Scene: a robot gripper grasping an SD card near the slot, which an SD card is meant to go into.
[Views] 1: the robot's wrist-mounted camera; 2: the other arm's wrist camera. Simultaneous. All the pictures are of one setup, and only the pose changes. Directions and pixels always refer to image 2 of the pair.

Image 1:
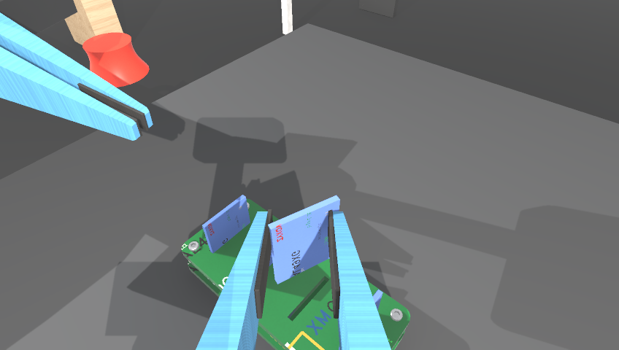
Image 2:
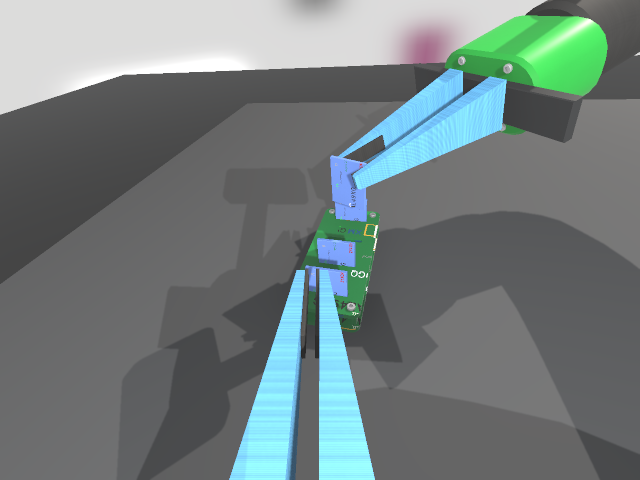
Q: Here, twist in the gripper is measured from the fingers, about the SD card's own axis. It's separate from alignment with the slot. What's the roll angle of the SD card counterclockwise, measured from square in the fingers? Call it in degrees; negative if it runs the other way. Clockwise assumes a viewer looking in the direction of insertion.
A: 29

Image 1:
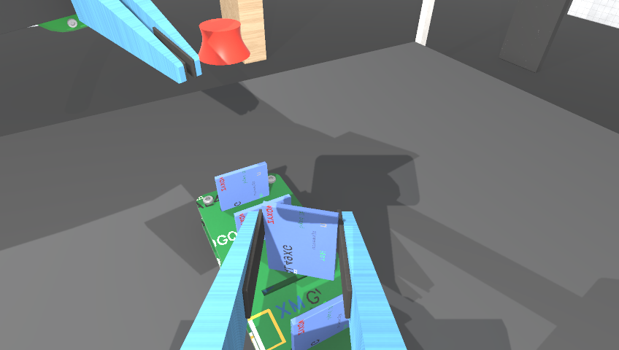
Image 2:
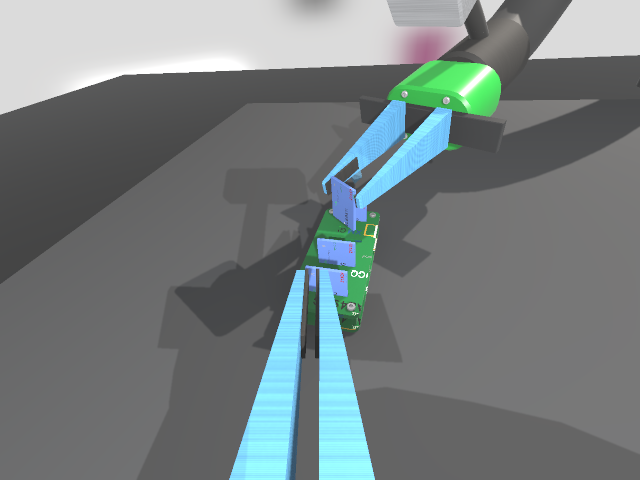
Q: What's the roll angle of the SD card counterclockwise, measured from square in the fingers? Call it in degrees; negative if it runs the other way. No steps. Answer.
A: -13

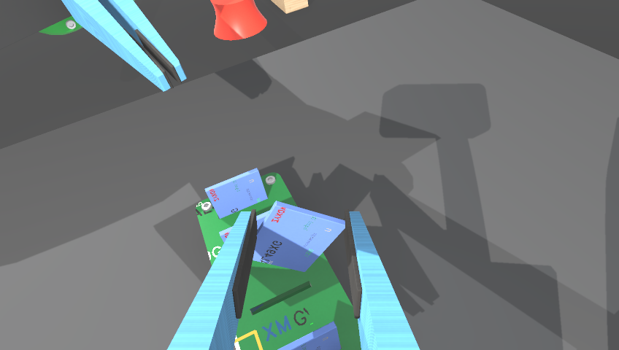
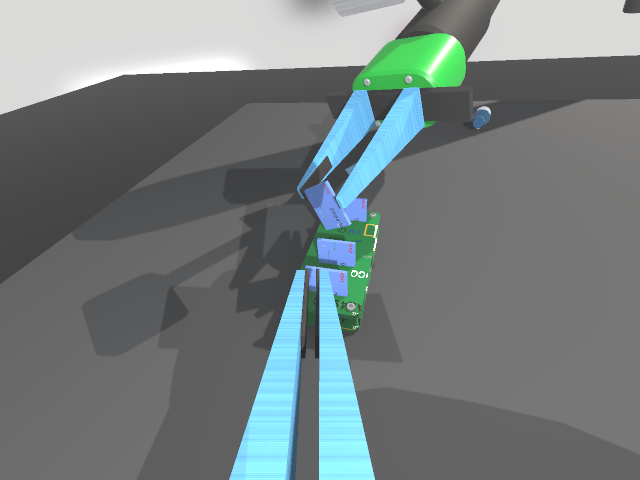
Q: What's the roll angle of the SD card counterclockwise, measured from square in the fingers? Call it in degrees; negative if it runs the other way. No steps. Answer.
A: 0

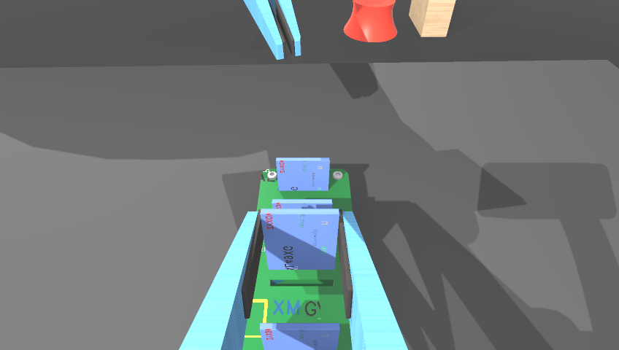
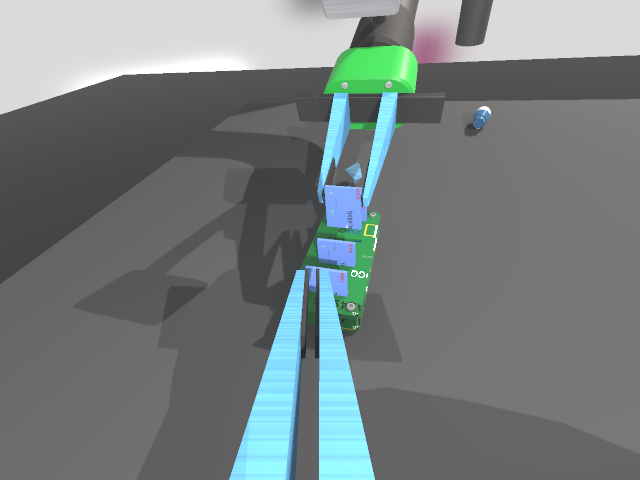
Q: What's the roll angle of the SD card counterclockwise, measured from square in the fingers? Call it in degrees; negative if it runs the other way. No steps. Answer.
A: 0

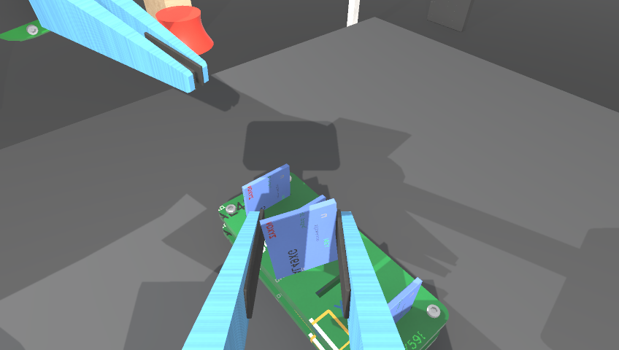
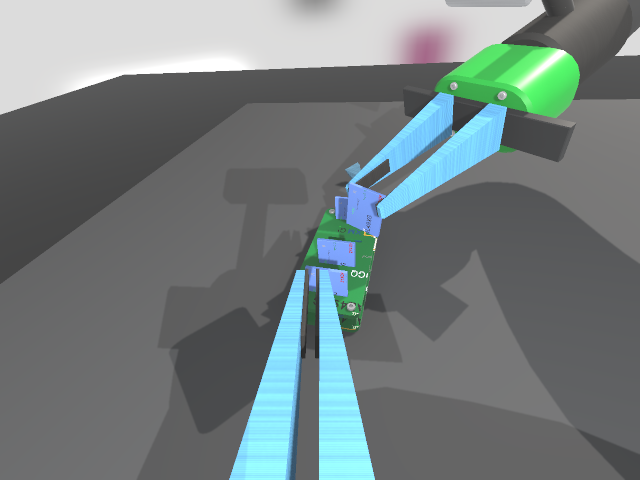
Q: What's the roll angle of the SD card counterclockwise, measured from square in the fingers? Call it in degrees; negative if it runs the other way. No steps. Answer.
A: 18

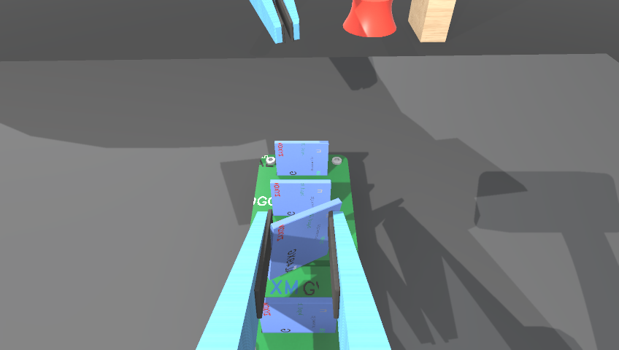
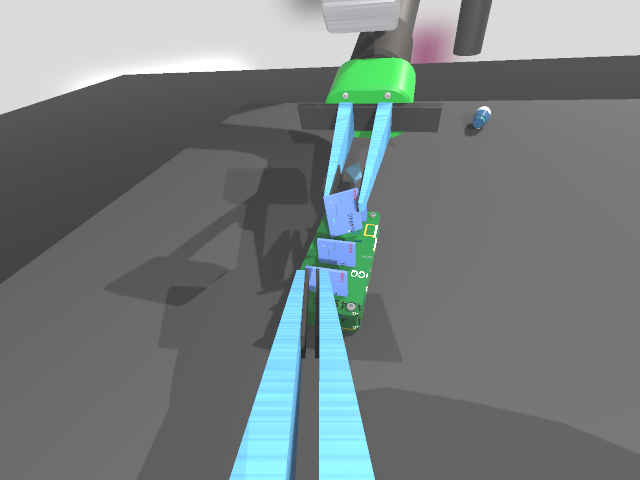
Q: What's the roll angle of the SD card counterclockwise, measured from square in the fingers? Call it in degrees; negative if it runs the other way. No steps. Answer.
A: 30
